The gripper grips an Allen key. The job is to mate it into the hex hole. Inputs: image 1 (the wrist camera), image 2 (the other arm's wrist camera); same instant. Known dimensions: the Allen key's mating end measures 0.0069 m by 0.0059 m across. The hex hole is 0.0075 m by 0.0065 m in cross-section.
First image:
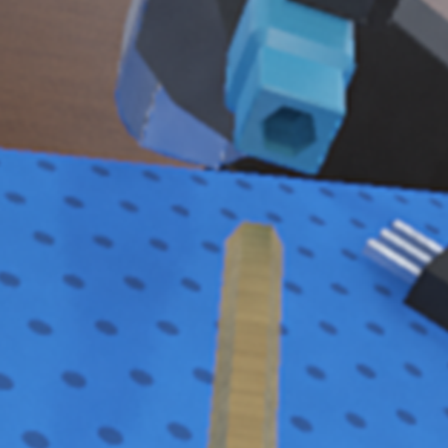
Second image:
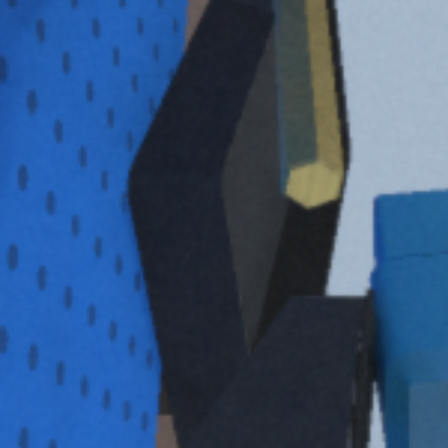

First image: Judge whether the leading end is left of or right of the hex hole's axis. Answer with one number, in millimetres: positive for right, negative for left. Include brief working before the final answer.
Leading end at [254, 241], hex hole at [288, 131]
Gap along the axis ≈ 9.0 mm
Pushed straight in, it lands at [256, 197]
Its miss has a component of 29.8 px left
Scale that way ≈ 8.2 px/mm
Offset = 29.8 / 8.2 = 3.6 mm
Final answer: -3.6
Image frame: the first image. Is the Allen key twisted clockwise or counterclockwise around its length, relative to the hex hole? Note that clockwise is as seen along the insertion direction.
counterclockwise
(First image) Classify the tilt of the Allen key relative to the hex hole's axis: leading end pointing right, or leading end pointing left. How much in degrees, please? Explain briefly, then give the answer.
Leading end at [254, 241]
30 mm back along its center line: [244, 415]
If it were straight, that would be at [247, 422]
The difference has a component of 3.4 px left
At about 9.83 px/mm, that's 3.4 / 9.83 = 0.3 mm
Its back end leans asin(0.3 / 30) = 1° that way, so its leading end points right
Final answer: right, 1°
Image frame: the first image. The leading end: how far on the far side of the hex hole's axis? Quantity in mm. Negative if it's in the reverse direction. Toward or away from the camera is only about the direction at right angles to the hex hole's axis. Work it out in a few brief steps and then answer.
The first image: leading end at [254, 241], hex hole at [288, 131]
The second image: leading end at [312, 185], hex hole at [422, 231]
Let g be the gap along the axis, d the offset away from the first image's camera, and s the offset to the right in the first image
s ≈ -3.6 mm
In the first image it looks 12.8 mm out along the axis: 0.54 g + 0.84 d + 0.02 s = 12.8
In the second image it looks -10.1 mm across the axis (right is positive): -0.88 d + 0.48 s = -10.1
Solving: g = 9.0 mm, d = 9.5 mm
Final answer: 9.5
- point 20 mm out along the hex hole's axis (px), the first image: [287, 234]
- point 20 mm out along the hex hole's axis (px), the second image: [397, 112]
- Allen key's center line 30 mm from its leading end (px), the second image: [301, 34]
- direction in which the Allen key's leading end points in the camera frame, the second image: [0.11, 0.55, -0.83]
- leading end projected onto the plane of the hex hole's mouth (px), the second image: [319, 242]
